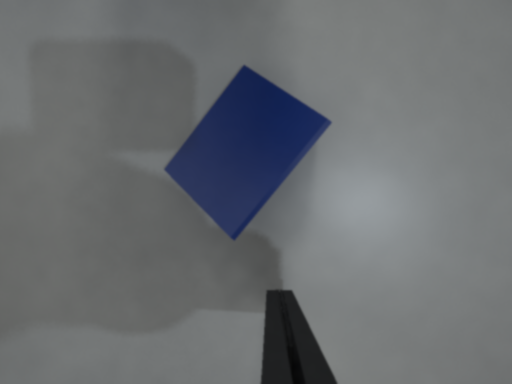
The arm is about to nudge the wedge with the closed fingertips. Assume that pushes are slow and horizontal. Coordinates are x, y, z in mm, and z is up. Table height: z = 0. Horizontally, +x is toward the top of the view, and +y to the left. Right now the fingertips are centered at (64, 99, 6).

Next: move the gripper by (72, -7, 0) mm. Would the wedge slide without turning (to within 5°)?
No

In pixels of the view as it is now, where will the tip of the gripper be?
(297, 140)

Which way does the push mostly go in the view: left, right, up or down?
up
